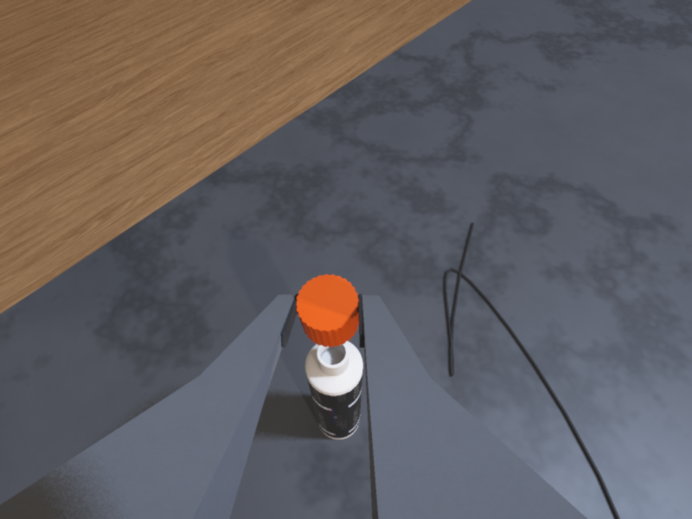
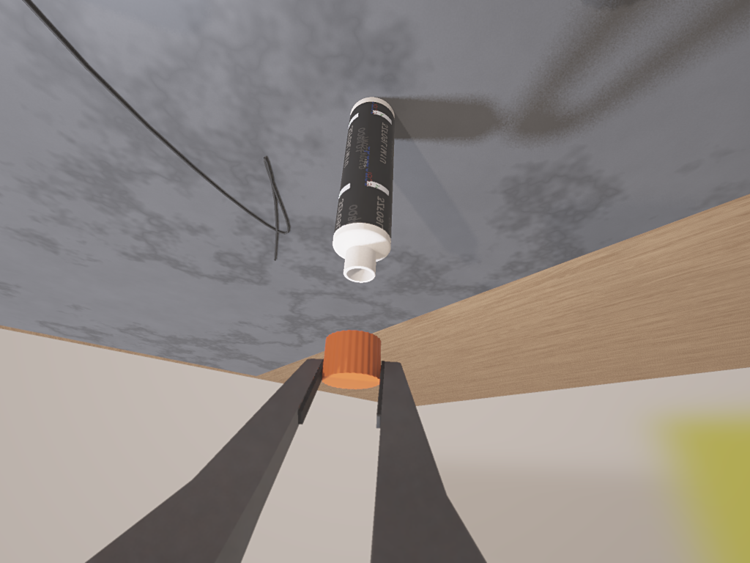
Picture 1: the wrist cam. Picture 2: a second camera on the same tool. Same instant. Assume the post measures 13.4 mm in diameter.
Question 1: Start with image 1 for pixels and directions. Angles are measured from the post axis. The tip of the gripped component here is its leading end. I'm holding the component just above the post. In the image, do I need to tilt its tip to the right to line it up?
No
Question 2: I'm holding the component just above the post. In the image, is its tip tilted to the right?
Yes
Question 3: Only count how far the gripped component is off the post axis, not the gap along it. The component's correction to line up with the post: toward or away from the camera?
Toward
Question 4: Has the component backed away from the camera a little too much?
Yes
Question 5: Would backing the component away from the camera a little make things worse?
Yes
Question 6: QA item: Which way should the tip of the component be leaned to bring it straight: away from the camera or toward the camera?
The tip should be leaned 2.8° toward the camera.
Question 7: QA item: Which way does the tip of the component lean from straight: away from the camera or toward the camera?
The tip leans 2.8° away from the camera.
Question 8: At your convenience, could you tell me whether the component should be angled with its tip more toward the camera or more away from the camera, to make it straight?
Toward
